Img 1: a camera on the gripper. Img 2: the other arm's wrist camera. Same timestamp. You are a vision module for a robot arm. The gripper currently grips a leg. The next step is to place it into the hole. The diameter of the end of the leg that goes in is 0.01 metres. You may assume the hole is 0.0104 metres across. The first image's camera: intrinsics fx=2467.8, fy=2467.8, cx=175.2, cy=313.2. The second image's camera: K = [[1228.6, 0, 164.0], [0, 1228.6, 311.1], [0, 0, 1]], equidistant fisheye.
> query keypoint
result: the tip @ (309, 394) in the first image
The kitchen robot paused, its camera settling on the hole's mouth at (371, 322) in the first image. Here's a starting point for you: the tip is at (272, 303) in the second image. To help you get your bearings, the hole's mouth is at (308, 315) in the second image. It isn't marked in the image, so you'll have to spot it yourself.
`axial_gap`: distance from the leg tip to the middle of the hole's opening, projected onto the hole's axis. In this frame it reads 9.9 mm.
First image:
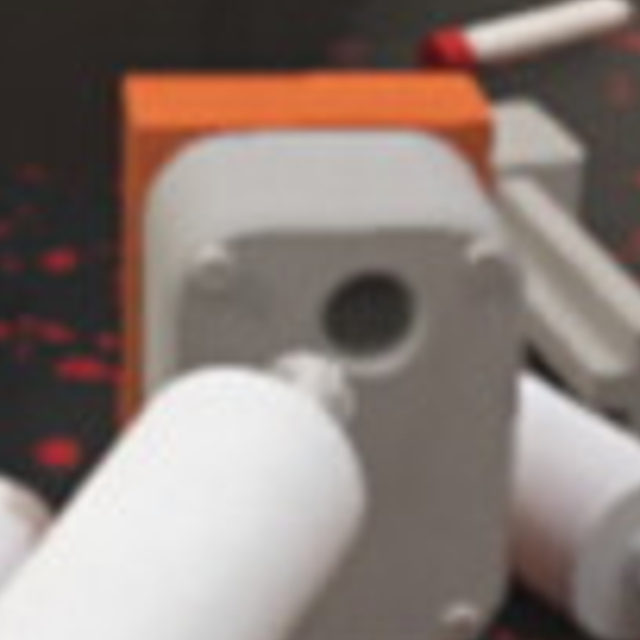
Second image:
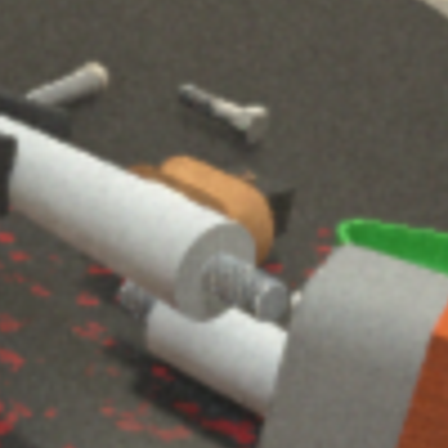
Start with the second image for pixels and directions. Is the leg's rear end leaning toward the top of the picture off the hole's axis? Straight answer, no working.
yes
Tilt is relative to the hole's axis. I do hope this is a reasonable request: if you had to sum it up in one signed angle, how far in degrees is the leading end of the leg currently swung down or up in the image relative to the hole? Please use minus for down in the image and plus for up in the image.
-8°
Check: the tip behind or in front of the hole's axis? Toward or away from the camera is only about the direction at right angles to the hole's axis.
behind
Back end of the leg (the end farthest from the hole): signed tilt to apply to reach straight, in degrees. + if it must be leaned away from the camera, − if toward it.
-27°
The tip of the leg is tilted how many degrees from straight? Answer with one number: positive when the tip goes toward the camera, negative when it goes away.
+27°
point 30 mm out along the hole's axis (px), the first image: (420, 445)
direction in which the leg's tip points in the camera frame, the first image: [0.38, -0.43, 0.82]
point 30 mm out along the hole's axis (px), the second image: (176, 270)
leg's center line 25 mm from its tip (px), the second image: (196, 262)
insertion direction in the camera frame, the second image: [0.90, 0.32, -0.29]
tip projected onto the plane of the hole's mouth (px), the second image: (315, 318)
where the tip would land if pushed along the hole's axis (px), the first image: (296, 355)
